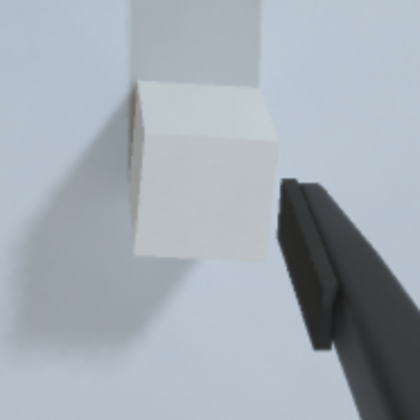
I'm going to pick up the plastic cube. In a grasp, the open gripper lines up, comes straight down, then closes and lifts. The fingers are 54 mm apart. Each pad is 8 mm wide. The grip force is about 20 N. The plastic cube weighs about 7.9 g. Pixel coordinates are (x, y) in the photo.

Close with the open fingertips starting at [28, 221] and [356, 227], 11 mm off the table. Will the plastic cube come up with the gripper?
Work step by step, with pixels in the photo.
Way in: clear.
The fingers overlap it by 10 mm from their tips.
Width at the pads: 20 mm
Once gripped, the pads press on it head-on.
Weight: about 7.9 g
Center of mass: [199, 168], 9 mm horizontally from the middle of where it's gripped
The pads can hold that.
Answer: Yes.
